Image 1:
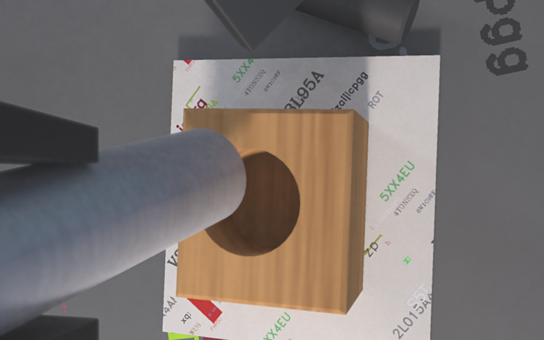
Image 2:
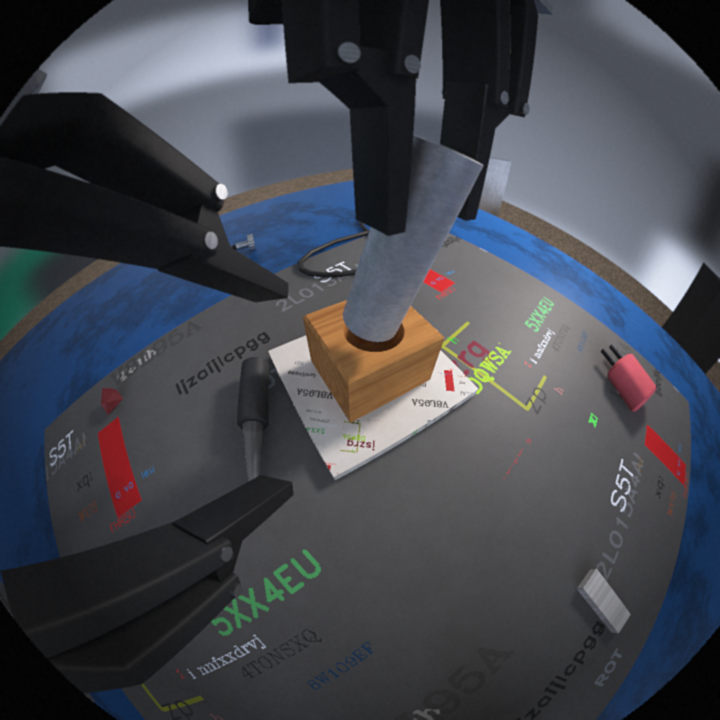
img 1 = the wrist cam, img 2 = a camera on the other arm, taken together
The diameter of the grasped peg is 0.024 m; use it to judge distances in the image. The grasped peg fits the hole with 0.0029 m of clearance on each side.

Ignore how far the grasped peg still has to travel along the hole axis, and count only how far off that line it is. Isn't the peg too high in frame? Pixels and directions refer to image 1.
Yes

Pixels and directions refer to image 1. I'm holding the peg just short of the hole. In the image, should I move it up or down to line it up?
down

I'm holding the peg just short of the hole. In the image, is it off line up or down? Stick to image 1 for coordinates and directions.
up

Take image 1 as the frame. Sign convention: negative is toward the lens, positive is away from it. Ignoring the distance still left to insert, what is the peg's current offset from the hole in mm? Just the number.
6.4

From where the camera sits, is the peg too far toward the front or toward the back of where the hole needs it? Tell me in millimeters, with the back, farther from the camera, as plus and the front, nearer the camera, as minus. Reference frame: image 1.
+6.4 mm

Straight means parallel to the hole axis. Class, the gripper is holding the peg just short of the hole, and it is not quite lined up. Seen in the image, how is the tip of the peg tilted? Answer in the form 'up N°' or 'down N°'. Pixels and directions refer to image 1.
up 11°

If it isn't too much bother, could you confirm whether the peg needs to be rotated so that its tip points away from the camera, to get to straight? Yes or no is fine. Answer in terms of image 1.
Yes

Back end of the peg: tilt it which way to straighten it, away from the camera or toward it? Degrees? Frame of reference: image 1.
Toward the camera, 10°
